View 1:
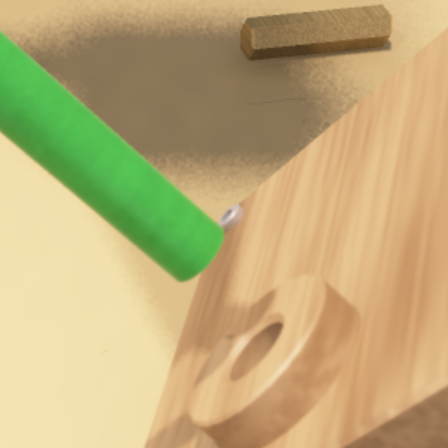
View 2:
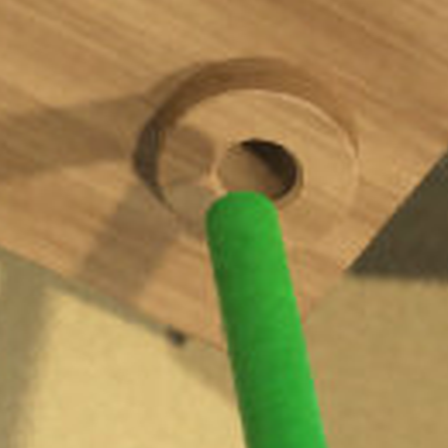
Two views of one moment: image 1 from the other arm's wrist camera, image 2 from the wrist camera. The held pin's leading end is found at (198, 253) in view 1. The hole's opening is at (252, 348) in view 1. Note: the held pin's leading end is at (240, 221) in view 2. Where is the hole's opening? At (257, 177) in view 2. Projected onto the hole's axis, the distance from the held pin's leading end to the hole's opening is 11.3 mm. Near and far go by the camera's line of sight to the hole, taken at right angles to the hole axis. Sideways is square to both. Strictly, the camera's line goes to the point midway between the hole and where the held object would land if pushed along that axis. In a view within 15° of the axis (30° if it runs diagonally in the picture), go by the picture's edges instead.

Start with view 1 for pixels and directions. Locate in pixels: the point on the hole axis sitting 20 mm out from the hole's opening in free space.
(116, 231)
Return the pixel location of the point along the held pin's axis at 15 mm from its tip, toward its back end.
(97, 166)
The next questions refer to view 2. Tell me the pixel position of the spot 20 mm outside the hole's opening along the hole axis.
(251, 311)
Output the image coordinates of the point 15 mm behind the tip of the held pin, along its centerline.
(261, 325)
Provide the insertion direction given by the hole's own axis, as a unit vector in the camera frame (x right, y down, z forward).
[0.00, -0.81, 0.58]
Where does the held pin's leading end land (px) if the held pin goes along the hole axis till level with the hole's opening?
(244, 146)
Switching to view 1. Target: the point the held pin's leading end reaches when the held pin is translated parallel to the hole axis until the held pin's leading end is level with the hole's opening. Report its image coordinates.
(273, 319)
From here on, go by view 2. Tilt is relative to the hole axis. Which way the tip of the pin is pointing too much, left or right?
It points too much to the left.
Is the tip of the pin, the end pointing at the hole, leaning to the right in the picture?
No
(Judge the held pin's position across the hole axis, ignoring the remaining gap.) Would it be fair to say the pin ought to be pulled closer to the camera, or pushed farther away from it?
pushed
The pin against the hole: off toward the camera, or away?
toward the camera
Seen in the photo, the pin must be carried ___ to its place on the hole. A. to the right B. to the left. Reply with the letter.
A
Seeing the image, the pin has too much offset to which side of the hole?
The left
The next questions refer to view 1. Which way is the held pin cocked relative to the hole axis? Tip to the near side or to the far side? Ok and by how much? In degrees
far side, 9°
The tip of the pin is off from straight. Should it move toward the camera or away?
toward
